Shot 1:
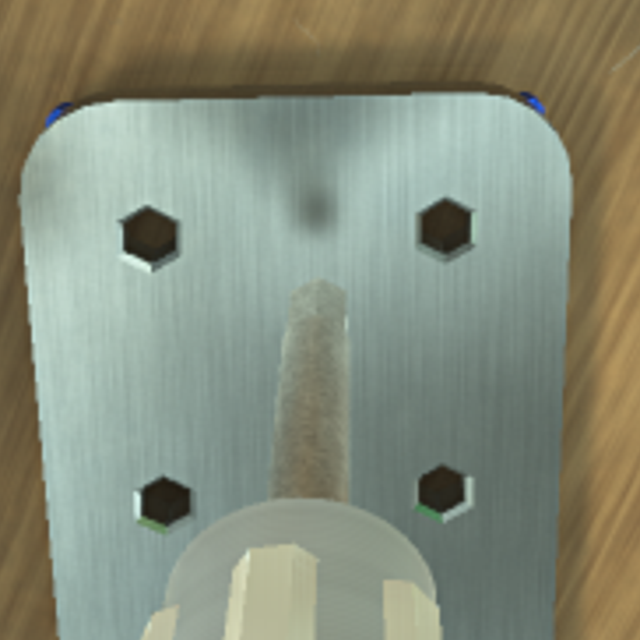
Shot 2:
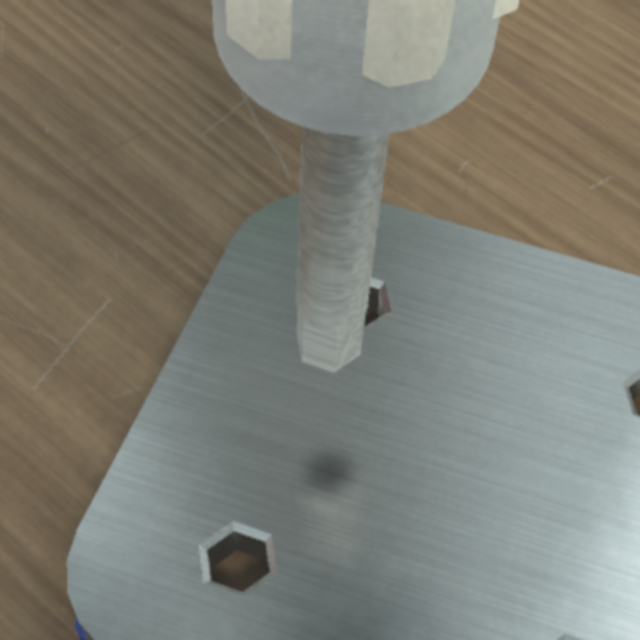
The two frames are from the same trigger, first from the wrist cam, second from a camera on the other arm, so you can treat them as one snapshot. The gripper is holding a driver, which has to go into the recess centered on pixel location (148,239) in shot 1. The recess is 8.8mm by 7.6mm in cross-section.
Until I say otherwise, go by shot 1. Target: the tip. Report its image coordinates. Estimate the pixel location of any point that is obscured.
(318, 303)

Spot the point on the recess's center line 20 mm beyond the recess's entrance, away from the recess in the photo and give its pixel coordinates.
(128, 303)

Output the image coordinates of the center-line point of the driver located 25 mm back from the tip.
(312, 419)

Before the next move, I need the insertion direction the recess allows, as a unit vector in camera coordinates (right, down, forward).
[-0.06, -0.25, 0.97]

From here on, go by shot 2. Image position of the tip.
(328, 345)

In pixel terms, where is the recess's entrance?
(237, 558)

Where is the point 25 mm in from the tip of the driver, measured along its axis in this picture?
(338, 221)

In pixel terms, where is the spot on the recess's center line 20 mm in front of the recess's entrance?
(226, 480)

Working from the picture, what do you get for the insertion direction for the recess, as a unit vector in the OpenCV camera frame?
[0.00, 0.47, 0.88]

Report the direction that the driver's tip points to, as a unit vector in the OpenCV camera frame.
[-0.04, 0.41, 0.91]

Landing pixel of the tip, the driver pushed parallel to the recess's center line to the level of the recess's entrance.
(328, 413)

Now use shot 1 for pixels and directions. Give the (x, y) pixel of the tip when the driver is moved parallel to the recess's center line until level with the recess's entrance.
(317, 253)

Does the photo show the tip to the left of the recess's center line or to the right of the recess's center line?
Right

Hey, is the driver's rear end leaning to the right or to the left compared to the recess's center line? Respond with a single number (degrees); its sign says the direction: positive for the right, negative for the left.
-2

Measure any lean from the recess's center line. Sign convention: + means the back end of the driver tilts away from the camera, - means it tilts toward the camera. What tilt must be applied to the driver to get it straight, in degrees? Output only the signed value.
-4
